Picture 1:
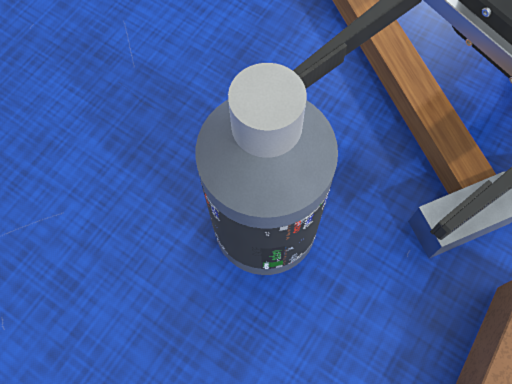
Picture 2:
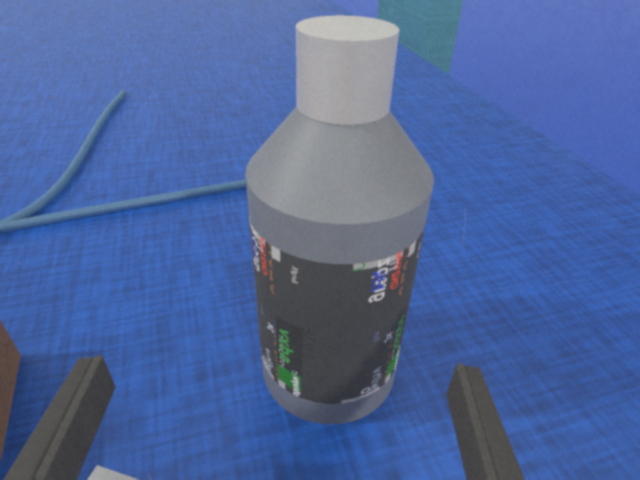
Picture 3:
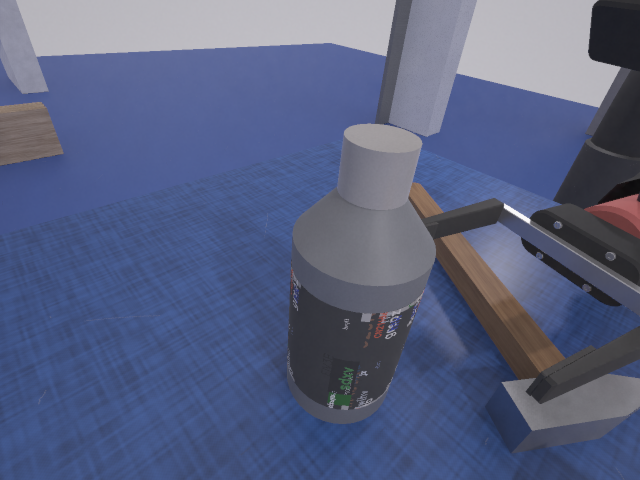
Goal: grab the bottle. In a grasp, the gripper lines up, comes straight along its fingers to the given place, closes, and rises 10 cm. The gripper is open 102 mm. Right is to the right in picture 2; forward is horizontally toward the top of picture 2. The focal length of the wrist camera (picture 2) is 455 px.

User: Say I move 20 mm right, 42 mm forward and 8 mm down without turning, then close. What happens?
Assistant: It's held firmly, and lifts cleanly.
